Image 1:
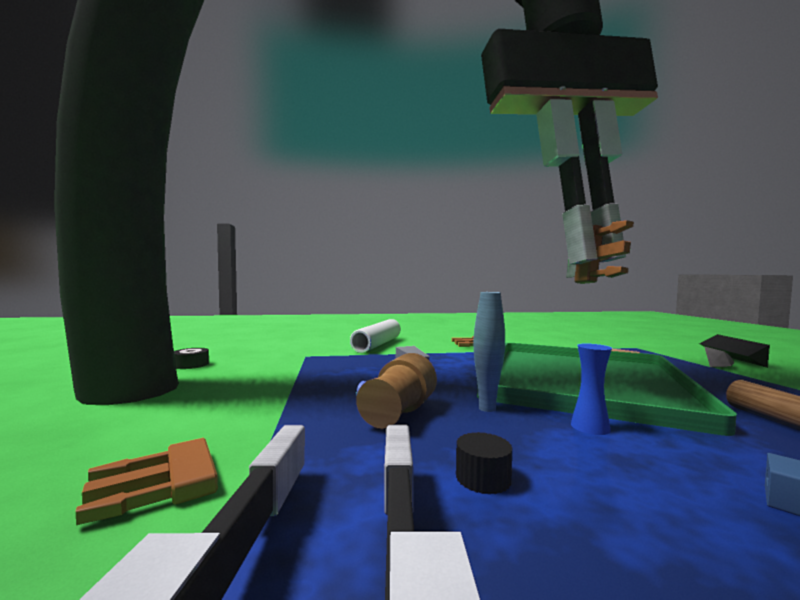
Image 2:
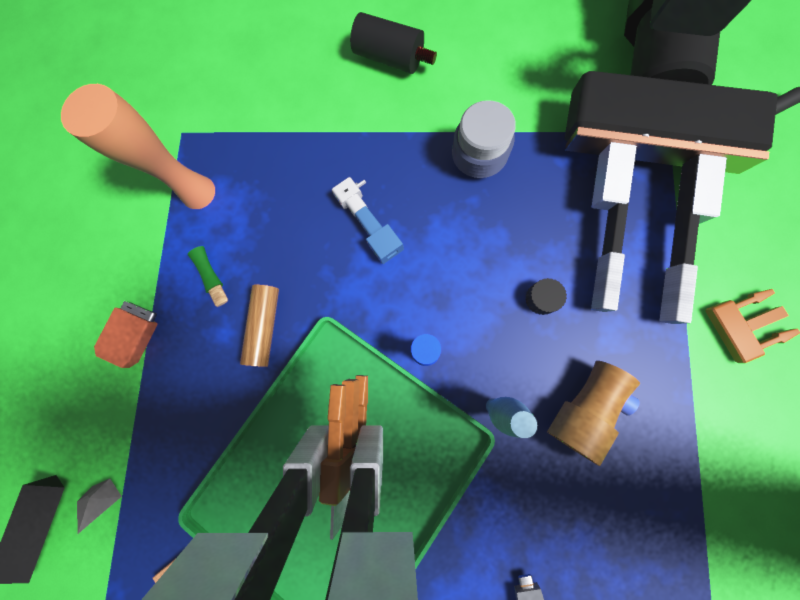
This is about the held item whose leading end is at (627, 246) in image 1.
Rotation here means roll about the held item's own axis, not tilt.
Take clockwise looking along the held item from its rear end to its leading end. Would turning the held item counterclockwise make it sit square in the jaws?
no
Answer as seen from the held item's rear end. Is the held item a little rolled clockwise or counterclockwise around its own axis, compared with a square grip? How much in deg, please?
13° counterclockwise
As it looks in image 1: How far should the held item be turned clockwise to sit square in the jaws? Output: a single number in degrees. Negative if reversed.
-13
